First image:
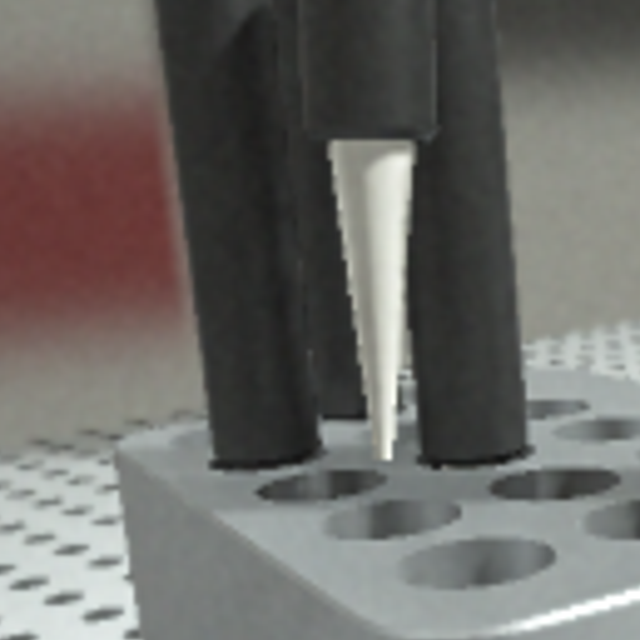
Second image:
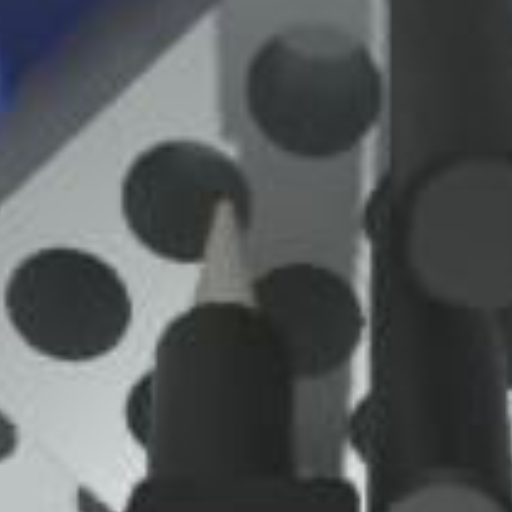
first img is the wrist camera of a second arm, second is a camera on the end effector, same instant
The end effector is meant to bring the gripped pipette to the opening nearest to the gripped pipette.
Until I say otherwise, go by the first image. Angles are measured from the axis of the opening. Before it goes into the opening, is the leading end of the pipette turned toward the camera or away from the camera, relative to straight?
toward

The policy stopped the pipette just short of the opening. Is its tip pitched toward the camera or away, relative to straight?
Its tip is pitched toward the camera.

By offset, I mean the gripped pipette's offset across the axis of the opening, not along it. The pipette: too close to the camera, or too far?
Too far

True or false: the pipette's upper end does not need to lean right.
true

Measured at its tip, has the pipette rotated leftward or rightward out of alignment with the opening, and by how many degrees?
Leftward, 3.7°
